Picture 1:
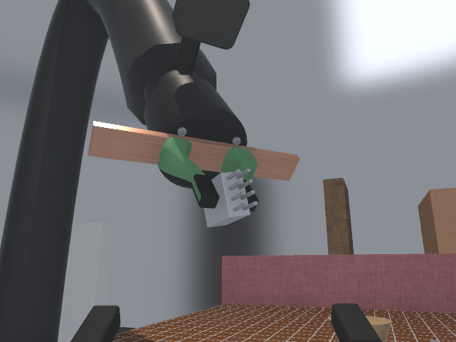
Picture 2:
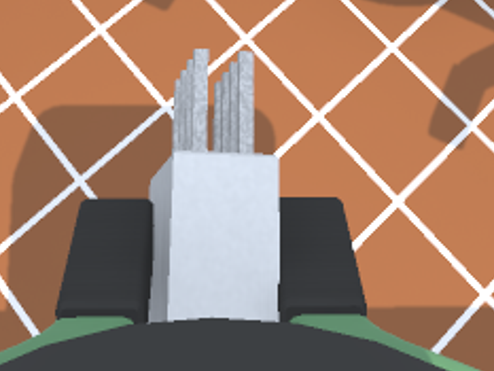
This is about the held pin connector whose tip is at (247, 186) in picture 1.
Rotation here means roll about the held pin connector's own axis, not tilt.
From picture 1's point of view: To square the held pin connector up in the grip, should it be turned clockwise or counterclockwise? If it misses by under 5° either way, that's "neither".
Clockwise

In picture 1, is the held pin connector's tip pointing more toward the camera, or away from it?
Toward
